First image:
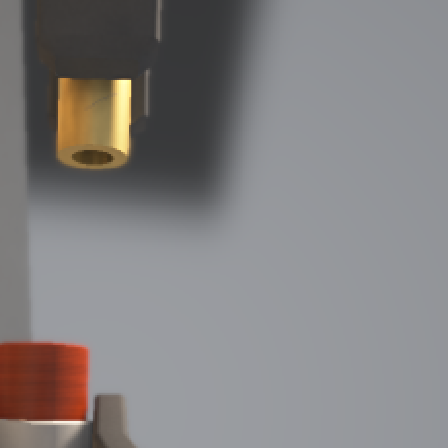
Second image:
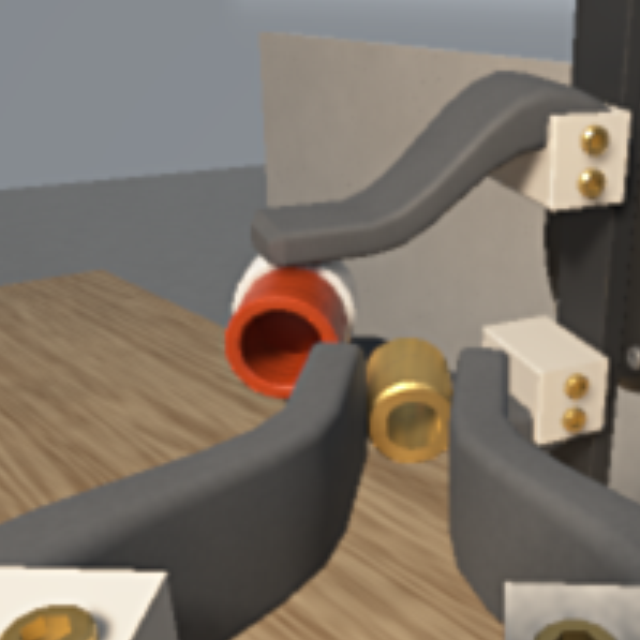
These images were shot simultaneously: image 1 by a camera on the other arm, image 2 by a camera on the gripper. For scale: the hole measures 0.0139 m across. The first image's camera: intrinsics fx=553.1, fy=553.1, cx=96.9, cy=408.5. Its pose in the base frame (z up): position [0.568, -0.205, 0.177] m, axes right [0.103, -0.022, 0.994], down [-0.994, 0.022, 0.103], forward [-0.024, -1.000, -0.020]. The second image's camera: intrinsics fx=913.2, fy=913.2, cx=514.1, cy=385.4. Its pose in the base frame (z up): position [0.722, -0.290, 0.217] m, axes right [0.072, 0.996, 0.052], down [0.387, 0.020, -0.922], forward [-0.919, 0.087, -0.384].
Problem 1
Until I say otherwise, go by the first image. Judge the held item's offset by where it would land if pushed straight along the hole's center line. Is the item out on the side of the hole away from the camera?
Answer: No

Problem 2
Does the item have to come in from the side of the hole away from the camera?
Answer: No

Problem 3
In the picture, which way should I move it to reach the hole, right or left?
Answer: left

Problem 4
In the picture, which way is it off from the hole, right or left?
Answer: right
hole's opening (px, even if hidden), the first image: [42, 346]
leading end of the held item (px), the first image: [92, 157]
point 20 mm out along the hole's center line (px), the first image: [45, 246]
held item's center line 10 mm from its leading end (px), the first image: [94, 92]
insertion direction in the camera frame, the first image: [-0.03, 1.00, 0.02]
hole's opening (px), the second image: [281, 350]
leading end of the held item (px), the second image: [407, 375]
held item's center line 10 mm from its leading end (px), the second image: [411, 409]
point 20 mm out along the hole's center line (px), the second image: [260, 406]
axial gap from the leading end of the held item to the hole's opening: 28 mm
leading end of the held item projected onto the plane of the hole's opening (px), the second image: [413, 298]
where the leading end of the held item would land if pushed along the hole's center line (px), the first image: [87, 335]
